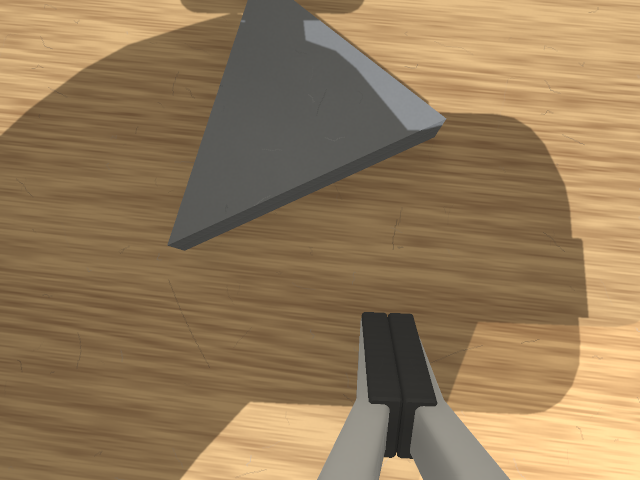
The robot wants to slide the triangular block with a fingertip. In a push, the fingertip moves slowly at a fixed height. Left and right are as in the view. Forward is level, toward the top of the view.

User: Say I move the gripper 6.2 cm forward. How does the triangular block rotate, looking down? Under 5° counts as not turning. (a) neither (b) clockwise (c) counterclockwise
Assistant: c

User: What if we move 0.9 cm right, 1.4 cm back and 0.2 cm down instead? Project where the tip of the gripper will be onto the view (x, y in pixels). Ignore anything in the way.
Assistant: (417, 392)

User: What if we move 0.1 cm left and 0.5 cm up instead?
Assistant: (385, 339)

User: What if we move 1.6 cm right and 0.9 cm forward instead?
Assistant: (445, 303)
